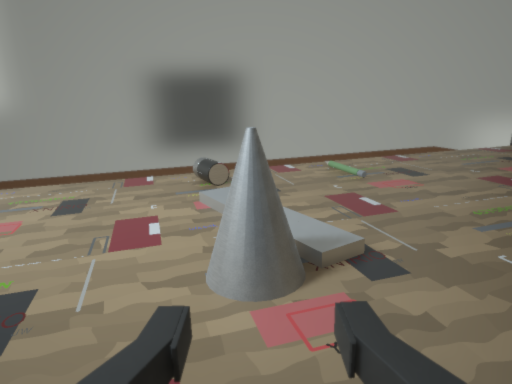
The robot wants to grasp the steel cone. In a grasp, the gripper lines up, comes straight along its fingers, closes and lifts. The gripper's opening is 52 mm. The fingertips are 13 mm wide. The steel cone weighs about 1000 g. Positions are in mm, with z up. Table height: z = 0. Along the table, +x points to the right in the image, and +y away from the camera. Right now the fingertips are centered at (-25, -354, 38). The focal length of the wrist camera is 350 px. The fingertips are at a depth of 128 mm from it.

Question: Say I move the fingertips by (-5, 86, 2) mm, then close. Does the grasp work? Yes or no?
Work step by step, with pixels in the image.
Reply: Open fingertips: (209, 231) and (295, 229)
Their height above the table: 40 mm
Way in: clear.
The fingers overlap it by 3 mm from their tips.
They meet a corner or a slope.
That's too steep for friction to hold.
Answer: No

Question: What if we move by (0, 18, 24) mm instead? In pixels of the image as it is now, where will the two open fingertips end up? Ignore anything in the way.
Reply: (194, 240) and (326, 237)

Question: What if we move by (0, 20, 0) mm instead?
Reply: (199, 291) and (323, 288)

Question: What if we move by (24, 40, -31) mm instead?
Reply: (258, 325) and (363, 322)

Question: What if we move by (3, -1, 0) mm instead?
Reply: (199, 322) and (343, 319)

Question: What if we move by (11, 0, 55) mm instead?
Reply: (211, 172) and (372, 168)

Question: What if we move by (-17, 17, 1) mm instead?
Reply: (158, 295) and (284, 292)

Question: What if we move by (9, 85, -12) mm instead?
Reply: (232, 252) and (318, 250)

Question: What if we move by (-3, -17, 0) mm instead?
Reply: (172, 354) and (337, 350)
